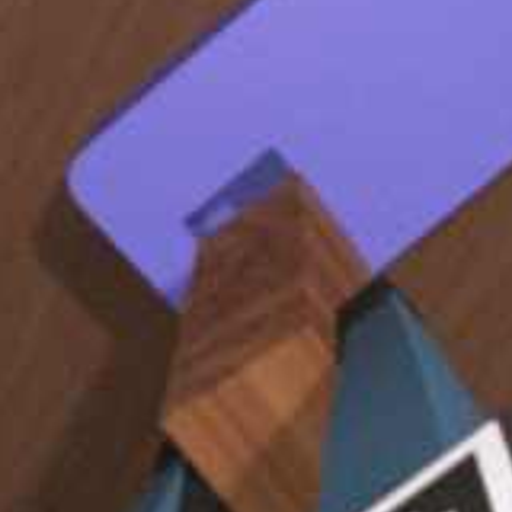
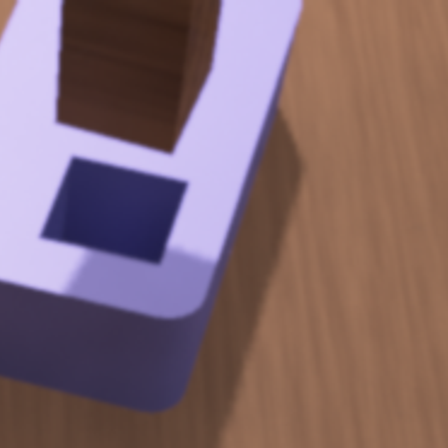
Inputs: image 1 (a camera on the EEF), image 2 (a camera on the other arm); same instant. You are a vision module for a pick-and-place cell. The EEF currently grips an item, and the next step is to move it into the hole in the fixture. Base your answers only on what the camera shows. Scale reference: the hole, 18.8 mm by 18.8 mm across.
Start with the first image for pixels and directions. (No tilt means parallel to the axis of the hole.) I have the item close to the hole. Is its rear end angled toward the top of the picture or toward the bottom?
Bottom
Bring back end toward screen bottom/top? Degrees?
Toward screen top, 2°
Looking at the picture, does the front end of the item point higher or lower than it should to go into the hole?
higher
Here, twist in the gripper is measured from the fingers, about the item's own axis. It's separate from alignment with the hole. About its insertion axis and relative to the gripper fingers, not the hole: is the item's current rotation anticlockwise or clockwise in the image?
clockwise
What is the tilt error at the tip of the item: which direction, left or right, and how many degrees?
Right, 4°
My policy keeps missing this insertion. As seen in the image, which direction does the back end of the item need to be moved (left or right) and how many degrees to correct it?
Right, 4 degrees
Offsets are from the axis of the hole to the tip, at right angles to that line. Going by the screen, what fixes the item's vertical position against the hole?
Bring it lower
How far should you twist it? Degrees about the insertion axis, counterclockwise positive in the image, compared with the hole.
+5
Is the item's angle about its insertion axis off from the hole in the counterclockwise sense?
No.
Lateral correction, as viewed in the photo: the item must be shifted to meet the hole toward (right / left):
Left
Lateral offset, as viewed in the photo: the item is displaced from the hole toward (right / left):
Right
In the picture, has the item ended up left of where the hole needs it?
No
